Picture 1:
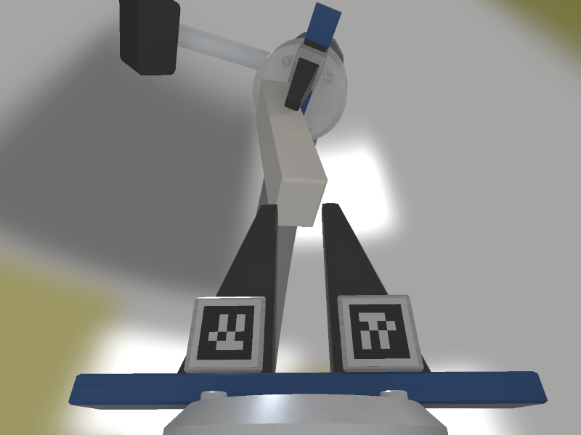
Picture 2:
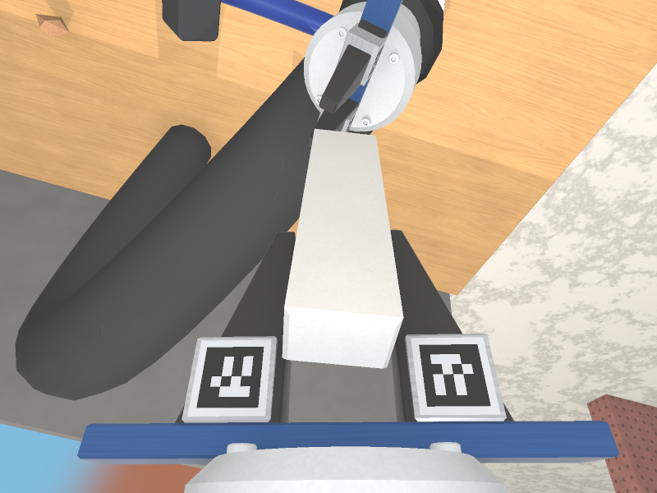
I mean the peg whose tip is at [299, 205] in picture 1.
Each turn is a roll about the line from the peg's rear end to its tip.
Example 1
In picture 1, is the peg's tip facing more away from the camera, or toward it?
Toward
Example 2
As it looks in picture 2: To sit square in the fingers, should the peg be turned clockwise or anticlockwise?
Anticlockwise
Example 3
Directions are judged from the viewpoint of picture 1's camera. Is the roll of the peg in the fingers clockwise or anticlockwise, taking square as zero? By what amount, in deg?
8° anticlockwise
